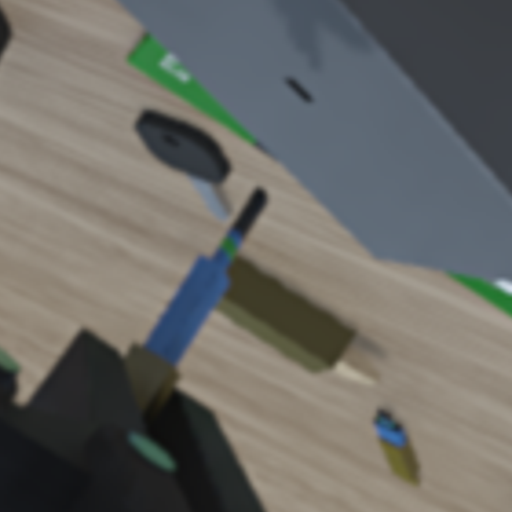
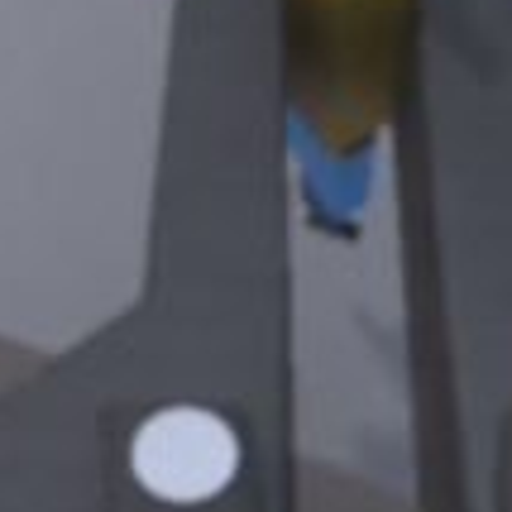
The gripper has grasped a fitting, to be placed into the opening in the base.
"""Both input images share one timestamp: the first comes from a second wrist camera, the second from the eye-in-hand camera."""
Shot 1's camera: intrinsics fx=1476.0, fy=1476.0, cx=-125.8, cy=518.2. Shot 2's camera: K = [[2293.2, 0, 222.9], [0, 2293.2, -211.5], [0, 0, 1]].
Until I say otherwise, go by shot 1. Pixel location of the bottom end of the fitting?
(263, 192)
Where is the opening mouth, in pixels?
(299, 90)
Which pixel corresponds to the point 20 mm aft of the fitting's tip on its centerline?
(161, 353)
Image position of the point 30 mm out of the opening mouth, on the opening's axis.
(151, 325)
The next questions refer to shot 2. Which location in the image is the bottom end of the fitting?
(318, 213)
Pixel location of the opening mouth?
(333, 225)
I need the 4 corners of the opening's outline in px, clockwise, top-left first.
(310, 205), (364, 225), (356, 245), (303, 225)
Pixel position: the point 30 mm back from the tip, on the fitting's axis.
(336, 39)
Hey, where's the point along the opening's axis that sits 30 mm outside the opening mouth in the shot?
(363, 101)
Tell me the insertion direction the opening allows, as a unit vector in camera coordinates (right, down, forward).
[-0.02, 0.44, 0.90]
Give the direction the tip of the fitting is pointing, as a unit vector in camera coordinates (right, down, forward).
[0.00, 0.51, 0.86]
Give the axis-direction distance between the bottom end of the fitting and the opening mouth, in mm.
12.2 mm
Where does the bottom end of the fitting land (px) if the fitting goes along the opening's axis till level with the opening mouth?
(309, 257)
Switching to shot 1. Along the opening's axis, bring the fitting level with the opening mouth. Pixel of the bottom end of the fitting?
(323, 96)
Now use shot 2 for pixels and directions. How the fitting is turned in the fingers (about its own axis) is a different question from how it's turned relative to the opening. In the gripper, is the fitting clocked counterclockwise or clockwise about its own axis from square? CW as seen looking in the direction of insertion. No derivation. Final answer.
Counterclockwise
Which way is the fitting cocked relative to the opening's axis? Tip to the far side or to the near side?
Near side
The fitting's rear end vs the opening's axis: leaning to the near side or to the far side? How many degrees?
Far side, 4 deg
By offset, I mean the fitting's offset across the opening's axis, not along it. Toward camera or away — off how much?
2.9 mm toward the camera.
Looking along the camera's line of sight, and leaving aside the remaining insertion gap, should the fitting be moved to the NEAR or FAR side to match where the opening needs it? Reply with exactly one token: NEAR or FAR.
FAR
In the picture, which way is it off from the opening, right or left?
left
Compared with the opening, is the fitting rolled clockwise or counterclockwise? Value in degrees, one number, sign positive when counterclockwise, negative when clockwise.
-39
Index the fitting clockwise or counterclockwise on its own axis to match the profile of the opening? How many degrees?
Counterclockwise, 39 deg
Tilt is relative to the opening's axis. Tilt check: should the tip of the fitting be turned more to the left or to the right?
left
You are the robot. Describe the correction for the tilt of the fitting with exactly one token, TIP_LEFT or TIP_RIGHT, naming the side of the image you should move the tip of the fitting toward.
TIP_LEFT
